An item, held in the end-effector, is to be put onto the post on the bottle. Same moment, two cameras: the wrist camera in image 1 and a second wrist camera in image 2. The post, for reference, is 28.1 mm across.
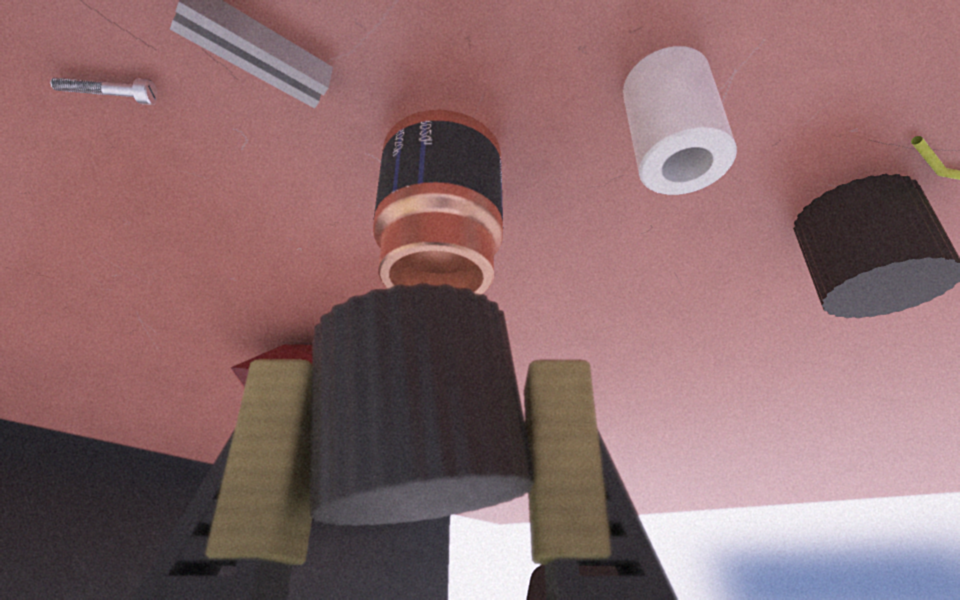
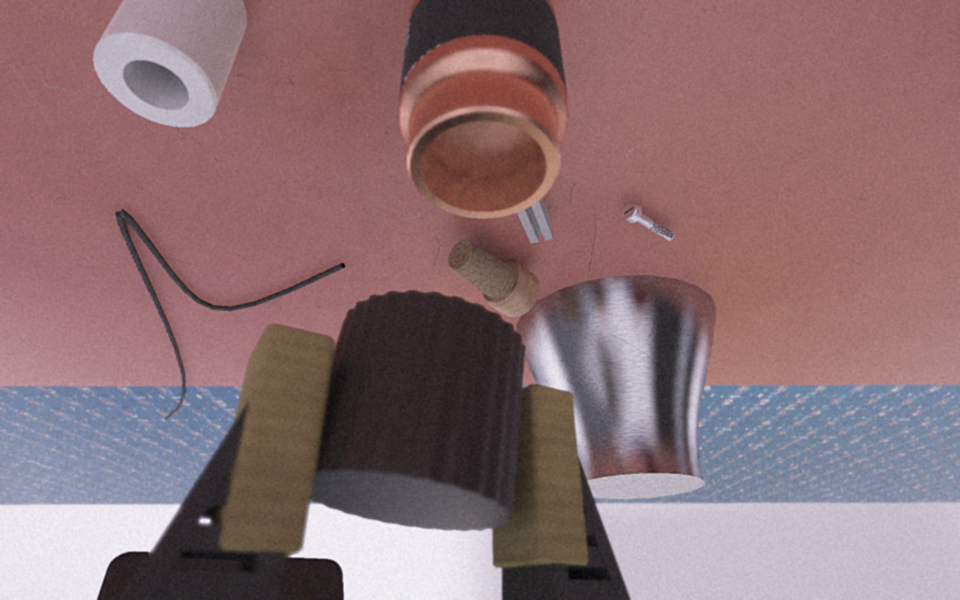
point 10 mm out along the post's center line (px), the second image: (484, 213)
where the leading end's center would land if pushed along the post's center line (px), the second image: (439, 236)
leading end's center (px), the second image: (434, 343)
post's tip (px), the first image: (436, 277)
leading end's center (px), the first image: (412, 334)

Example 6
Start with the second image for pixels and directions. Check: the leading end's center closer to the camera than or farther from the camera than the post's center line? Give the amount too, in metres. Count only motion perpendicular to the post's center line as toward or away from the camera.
0.0198 m farther

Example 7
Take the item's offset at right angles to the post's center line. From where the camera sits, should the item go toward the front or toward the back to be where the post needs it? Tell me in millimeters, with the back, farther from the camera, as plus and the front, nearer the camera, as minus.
-19.8 mm
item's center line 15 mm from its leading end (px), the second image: (419, 418)

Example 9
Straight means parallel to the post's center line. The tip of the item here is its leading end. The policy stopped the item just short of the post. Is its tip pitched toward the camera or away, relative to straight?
Its tip is pitched away from the camera.

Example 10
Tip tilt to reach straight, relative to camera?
4° toward the camera.
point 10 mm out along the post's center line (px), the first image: (434, 314)

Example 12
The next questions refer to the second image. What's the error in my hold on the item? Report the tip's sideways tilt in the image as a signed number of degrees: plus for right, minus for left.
7°

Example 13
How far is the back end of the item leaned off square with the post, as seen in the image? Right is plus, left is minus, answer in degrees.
-7°
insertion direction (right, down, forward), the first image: [0.00, -0.87, 0.49]
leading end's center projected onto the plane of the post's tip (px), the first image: (420, 222)
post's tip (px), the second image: (483, 171)
